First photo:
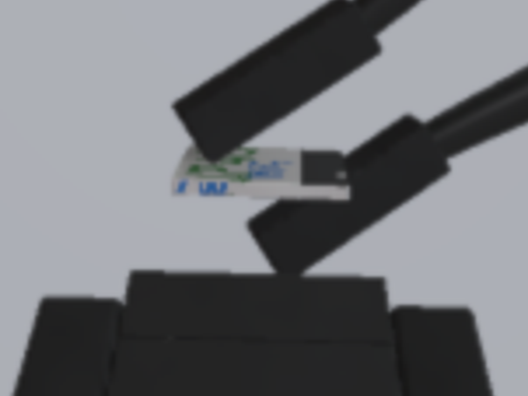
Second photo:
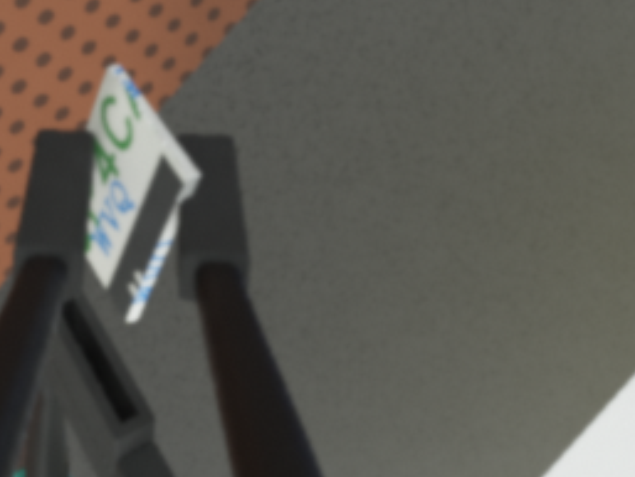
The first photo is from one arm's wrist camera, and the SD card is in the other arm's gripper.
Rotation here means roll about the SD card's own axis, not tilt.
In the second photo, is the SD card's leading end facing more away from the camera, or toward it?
Away

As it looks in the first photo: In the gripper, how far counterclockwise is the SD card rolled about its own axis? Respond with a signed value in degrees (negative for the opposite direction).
-32

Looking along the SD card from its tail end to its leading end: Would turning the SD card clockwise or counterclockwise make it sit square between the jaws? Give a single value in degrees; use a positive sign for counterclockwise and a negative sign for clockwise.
-32

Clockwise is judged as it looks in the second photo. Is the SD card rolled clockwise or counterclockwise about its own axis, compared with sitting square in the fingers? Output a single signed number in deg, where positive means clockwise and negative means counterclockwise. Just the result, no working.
-32
